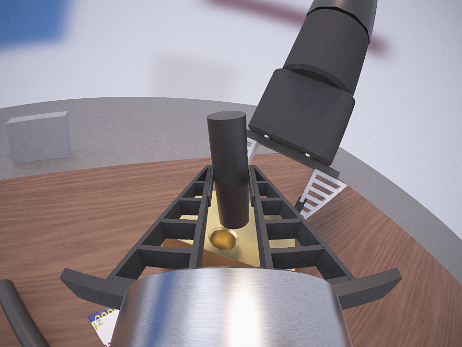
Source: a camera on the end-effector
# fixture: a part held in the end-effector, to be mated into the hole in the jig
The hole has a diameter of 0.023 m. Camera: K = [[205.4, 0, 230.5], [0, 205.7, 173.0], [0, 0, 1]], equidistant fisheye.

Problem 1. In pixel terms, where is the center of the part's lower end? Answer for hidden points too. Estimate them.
[234, 218]
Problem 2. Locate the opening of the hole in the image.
[223, 238]
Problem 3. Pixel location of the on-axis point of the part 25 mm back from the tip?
[232, 191]
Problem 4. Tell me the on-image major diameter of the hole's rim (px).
27 px
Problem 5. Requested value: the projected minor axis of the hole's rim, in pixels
19 px
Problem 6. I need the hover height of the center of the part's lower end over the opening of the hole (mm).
28 mm
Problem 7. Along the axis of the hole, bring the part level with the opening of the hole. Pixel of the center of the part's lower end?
[226, 242]
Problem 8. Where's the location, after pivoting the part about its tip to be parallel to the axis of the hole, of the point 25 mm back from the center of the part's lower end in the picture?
[243, 192]
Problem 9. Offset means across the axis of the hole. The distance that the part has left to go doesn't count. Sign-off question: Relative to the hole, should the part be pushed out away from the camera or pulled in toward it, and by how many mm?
Out away from the camera, 4 mm
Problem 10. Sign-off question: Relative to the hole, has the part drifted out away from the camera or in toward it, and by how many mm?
In toward the camera, 4 mm
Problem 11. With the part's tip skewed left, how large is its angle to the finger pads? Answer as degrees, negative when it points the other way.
-4
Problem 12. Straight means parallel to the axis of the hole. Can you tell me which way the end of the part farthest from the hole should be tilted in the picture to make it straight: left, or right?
Right
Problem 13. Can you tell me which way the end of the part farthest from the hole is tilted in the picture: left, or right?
Left
